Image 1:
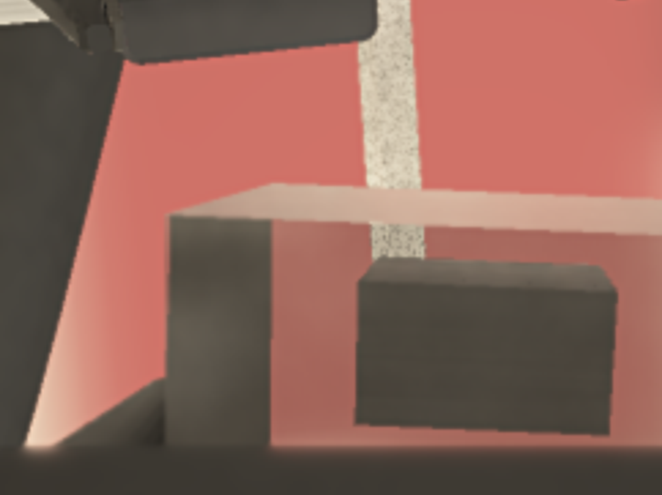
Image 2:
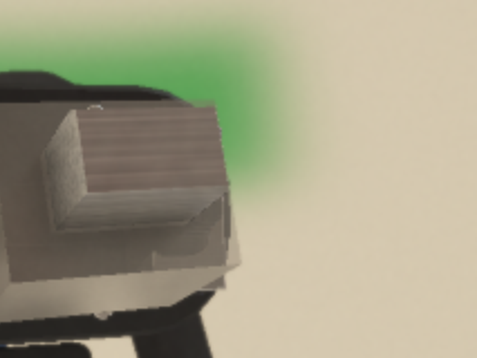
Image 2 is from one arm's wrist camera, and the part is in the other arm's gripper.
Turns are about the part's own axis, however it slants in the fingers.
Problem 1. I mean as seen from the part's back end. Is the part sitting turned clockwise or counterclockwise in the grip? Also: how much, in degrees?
2° clockwise
